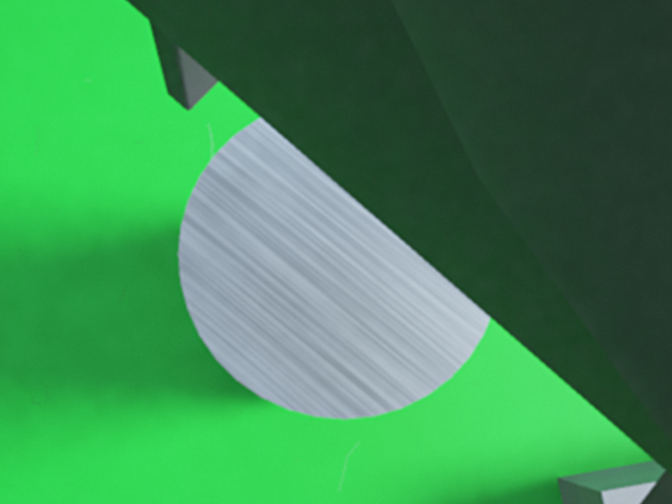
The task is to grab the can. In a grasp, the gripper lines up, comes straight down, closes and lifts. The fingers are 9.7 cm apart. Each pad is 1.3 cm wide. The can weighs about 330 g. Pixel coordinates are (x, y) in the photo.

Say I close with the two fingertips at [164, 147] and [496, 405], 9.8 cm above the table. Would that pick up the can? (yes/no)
yes
